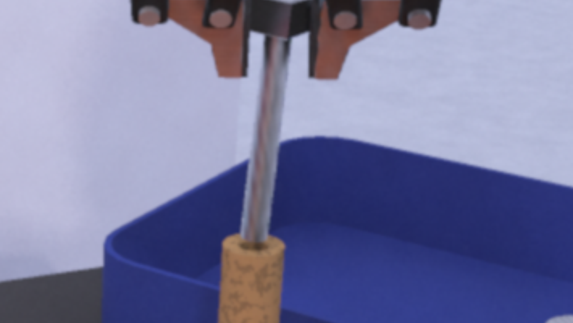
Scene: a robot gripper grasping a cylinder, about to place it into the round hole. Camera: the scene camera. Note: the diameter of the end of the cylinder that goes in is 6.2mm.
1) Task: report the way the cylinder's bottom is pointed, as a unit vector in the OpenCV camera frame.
[-0.03, 0.90, 0.44]

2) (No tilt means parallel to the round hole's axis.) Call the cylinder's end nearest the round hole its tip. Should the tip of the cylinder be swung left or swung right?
It should be swung right.

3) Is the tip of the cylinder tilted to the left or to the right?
The tip is tilted to the left.

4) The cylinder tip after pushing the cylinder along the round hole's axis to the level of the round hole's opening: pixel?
x=252, y=251

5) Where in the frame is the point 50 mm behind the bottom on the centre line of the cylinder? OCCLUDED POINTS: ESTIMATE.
x=279, y=27

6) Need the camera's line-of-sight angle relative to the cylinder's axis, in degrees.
68°

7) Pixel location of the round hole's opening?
x=253, y=244

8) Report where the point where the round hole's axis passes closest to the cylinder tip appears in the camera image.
x=254, y=230

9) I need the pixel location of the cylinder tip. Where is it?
x=253, y=236

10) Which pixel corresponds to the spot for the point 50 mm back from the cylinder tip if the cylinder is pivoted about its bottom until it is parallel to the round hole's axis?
x=267, y=26

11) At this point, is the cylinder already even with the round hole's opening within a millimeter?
No

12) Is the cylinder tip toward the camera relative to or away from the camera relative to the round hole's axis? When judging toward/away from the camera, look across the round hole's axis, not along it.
Toward

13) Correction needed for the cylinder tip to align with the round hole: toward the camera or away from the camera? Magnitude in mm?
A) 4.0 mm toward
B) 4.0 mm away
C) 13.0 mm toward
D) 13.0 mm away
B

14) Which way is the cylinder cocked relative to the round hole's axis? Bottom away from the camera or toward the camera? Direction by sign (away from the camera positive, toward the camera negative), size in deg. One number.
0

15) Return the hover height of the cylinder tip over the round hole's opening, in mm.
3.6 mm

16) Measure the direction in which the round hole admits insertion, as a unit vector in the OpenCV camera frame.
[0.02, 0.90, 0.43]

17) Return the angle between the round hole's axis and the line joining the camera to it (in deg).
68°

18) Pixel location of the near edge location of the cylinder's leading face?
x=253, y=241
